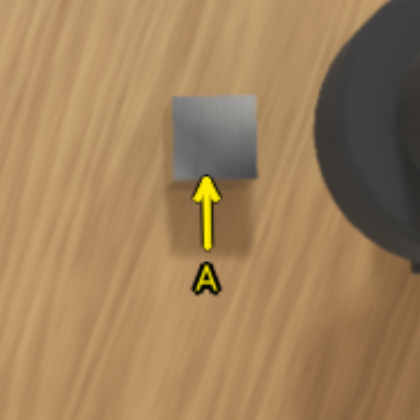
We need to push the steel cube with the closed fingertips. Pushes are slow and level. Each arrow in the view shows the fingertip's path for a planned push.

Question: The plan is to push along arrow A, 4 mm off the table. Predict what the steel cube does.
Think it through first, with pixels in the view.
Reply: The push goes from [207, 246] to [206, 180].
In the view, it goes mostly up.
The center of mass is at [209, 144]. Projected to the push's height, it's at [205, 148].
The push's line passes through the center of mass.
Pushing up, through the center of mass, slides it with almost no turn.
Answer: It slides along with almost no turn.
